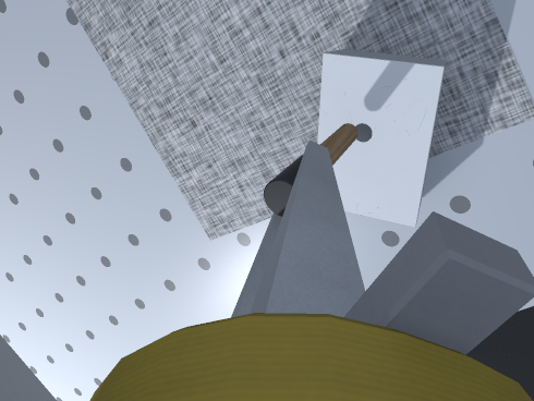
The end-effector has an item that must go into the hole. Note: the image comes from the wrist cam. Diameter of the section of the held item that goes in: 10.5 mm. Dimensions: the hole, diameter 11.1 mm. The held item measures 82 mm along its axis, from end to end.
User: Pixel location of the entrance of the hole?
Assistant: (362, 132)
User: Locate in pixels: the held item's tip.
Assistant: (348, 132)
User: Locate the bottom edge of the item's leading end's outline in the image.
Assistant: (348, 140)
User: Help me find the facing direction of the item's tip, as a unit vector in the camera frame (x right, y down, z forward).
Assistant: [0.29, -0.30, 0.91]
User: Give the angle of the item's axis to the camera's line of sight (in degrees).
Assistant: 22°
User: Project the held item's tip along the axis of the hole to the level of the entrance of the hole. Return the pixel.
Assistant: (354, 127)
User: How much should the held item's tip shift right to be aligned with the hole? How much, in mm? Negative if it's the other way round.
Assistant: 5
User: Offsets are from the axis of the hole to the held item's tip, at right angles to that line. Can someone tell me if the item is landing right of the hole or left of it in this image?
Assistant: It's landing left of it.
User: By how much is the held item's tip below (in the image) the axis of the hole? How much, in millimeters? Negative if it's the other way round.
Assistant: -3
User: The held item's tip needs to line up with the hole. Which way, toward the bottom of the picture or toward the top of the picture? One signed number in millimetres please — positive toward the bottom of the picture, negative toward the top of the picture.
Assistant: 3
